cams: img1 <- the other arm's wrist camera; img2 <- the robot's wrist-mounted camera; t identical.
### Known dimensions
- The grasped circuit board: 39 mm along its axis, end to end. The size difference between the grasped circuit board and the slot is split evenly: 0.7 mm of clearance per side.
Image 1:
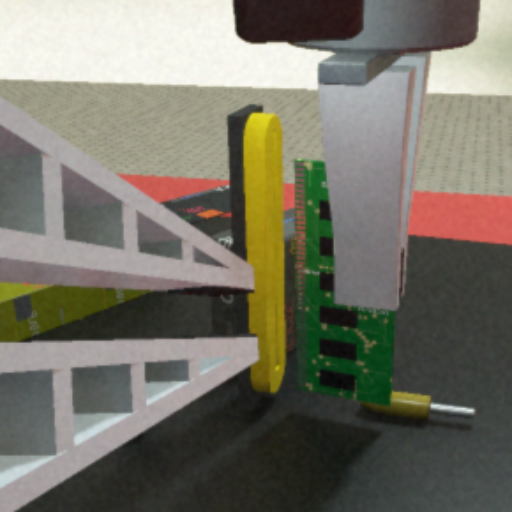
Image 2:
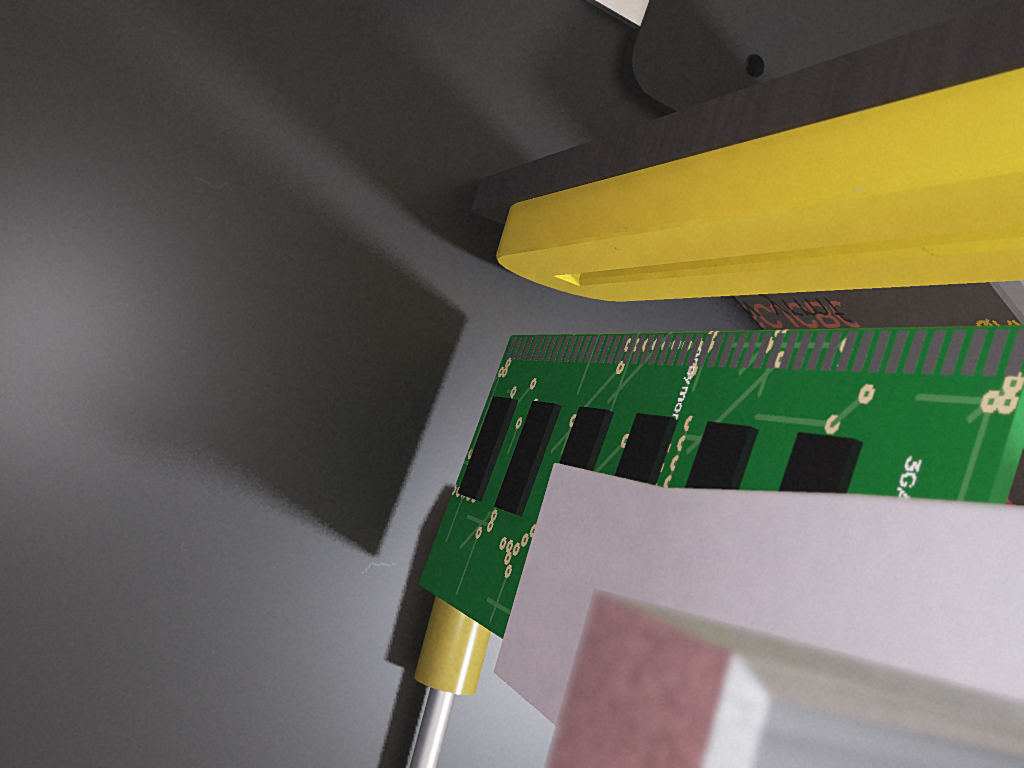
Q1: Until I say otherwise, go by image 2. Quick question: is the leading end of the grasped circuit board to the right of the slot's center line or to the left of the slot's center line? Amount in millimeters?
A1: 7.1 mm left
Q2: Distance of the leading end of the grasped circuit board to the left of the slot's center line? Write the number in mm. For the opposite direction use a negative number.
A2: +7.1
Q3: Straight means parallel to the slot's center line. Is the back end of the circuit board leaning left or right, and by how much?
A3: Left, 3°
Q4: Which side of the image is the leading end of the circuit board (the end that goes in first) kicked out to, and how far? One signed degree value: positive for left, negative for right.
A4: -3°
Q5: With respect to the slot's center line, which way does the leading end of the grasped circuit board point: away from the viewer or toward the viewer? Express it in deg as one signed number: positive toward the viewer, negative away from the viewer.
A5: -2
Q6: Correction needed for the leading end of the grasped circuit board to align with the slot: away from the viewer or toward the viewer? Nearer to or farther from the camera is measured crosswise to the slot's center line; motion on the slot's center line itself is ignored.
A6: toward
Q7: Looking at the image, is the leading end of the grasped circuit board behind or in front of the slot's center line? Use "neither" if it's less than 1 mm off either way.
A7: behind
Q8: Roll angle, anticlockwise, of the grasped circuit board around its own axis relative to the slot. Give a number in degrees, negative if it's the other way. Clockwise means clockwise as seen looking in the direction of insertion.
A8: +1
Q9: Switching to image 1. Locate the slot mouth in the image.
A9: [276, 257]
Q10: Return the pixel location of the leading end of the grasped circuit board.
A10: [296, 281]
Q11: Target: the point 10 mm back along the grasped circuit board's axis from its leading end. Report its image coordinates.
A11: [321, 285]
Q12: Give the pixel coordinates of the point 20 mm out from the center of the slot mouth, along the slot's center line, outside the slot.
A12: [326, 263]
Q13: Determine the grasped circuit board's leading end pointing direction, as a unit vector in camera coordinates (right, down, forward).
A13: [-0.93, -0.15, 0.33]
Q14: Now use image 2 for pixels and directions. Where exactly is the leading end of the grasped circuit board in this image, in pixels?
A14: [685, 333]
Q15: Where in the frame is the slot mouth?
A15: [775, 260]
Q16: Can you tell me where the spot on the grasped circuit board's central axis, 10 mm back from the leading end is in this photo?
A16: [655, 419]
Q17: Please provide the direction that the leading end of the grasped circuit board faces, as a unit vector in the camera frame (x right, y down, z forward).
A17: [0.34, -0.93, 0.12]
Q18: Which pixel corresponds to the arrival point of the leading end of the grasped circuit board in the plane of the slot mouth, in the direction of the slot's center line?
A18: [708, 253]
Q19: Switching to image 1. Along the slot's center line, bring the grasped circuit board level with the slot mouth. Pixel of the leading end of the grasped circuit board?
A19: [273, 279]
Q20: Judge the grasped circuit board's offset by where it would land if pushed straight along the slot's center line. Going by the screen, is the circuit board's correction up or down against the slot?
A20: The correction is up on the screen.
